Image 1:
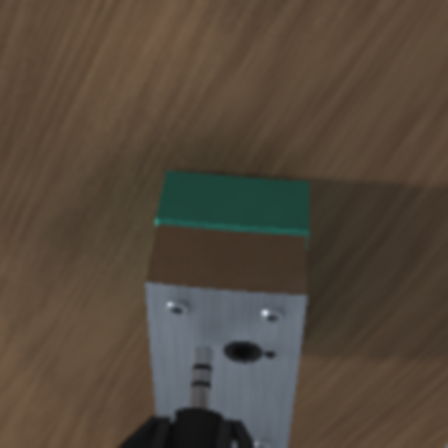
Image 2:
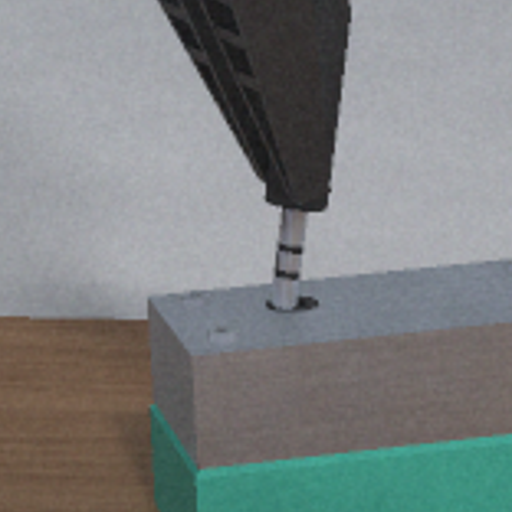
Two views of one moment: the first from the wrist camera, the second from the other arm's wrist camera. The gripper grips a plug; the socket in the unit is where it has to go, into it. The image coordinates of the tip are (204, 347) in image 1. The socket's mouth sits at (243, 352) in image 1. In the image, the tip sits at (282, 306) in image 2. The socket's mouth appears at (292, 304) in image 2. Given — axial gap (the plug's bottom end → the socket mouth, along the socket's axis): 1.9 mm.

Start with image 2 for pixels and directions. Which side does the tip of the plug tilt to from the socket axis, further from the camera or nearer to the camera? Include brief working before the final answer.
If it were straight, the plug would be seen about 73° from end-on
It's seen about 77° from end-on
Its back end leans 77 - 73 = 4° further from the camera, so its tip points nearer to the camera
So: nearer
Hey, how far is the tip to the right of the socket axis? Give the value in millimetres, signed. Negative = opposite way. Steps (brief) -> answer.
Tip at (282, 306), socket at (292, 304)
Gap along the axis ≈ 1.9 mm
Pushed straight in, it lands at (283, 321)
Its miss has a component of 9.3 px to the left
Scale that way ≈ 7.44 px/mm
Offset = 9.3 / 7.44 = 1.2 mm
So: -1.2
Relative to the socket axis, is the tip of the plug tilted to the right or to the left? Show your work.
Tip at (282, 306)
30 mm back along its center line: (310, 86)
If it were straight, that would be at (270, 87)
The difference has a component of 39.7 px to the right
At about 7.56 px/mm, that's 39.7 / 7.56 = 5.3 mm
Its back end leans asin(5.3 / 30) = 10° that way, so its tip points to the left
So: left
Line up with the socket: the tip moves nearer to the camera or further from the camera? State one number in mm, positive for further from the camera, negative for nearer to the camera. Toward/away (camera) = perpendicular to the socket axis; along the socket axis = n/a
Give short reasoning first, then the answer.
Image 2: tip at (282, 306), socket at (292, 304)
Image 1: tip at (204, 347), socket at (243, 352)
Let g be the gap along the axis, d the offset away from image 2's camera, and s the offset to the right in image 2
s ≈ -1.2 mm
In image 2 it looks -0.4 mm out along the axis: 0.96 g + 0.29 d = -0.4
In image 1 it looks -7.0 mm across the axis (right is positive): 0.97 d - 0.24 s = -7.0
Solving: g = 1.9 mm, d = -7.5 mm
So: 7.5
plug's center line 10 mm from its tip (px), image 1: (200, 395)
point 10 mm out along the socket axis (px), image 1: (240, 394)
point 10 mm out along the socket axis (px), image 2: (288, 232)
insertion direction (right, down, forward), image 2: [0.06, 1.00, 0.06]
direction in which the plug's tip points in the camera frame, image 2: [-0.12, 0.99, 0.02]
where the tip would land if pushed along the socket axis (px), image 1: (205, 339)
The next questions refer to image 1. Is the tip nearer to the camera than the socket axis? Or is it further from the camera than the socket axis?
nearer
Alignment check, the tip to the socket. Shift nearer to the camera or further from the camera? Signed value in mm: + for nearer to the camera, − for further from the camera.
-2.8
